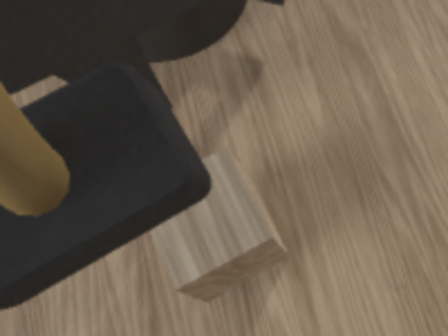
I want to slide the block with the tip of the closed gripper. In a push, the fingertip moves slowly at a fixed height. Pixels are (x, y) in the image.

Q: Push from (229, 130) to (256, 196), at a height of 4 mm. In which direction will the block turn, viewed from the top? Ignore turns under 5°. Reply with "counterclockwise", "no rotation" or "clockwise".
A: clockwise
